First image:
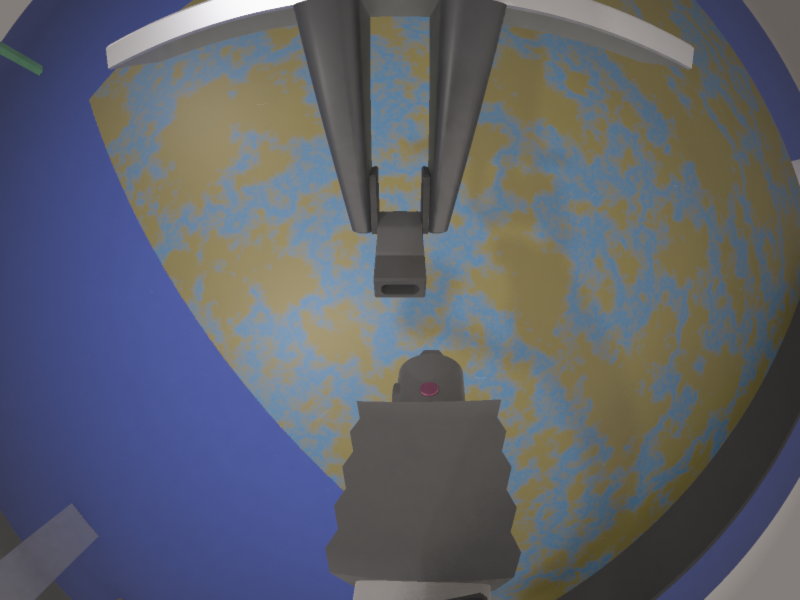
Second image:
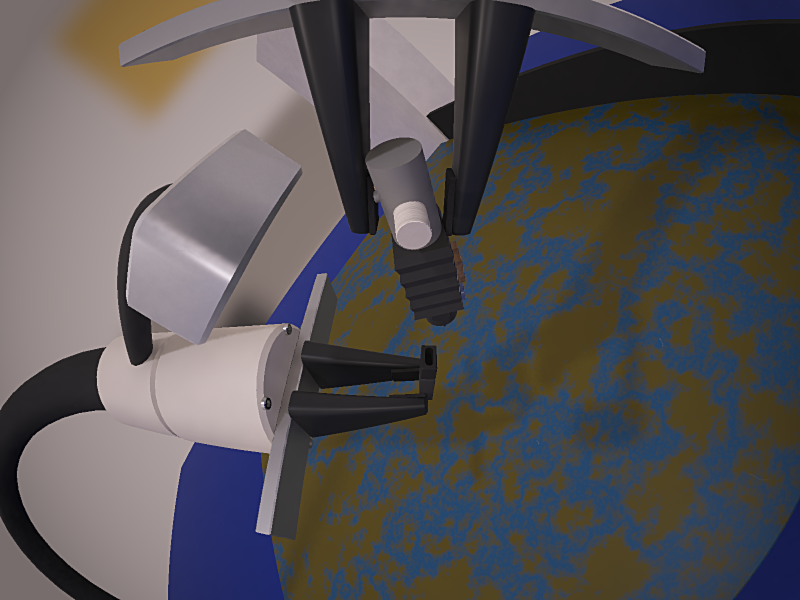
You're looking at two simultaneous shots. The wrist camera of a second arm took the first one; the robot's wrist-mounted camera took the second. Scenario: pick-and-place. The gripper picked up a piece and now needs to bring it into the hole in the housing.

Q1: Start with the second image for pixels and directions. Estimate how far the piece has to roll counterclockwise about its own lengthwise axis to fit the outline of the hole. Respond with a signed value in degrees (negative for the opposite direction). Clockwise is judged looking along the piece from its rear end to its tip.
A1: -6
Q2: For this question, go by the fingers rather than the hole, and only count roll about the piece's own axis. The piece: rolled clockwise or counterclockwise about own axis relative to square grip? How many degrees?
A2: Counterclockwise, 6 deg
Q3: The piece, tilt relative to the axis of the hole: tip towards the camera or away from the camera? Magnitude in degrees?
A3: Away, 7 deg
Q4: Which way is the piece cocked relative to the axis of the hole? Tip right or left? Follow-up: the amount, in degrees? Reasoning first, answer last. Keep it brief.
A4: Tip at [443, 322]
50 mm back along its center line: [404, 189]
If it were straight, that would be at [461, 175]
The difference has a component of 54.6 px left
At about 4.62 px/mm, that's 54.6 / 4.62 = 11.8 mm
Its rear end leans asin(11.8 / 50) = 14° that way, so its tip points right
Answer: Right, 14 deg
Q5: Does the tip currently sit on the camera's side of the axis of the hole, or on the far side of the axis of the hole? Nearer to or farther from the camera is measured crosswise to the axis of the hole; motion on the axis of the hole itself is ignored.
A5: Far side
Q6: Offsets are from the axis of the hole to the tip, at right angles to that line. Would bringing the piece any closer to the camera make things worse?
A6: No
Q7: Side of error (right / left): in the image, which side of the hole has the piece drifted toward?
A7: Right
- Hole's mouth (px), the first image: [399, 289]
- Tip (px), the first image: [431, 351]
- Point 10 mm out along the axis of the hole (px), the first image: [399, 332]
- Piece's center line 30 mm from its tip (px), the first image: [426, 519]
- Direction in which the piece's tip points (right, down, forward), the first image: [0.08, -0.55, 0.83]
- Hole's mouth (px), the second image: [429, 356]
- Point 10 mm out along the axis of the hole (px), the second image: [431, 338]
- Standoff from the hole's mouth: 11.2 mm
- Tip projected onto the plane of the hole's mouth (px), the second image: [440, 343]
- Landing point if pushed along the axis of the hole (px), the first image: [427, 304]
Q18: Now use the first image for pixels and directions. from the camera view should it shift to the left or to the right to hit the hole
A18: to the left
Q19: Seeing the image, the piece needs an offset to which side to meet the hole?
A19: The left
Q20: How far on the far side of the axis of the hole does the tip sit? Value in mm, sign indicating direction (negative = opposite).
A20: 4.5
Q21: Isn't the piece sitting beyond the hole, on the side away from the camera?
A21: Yes
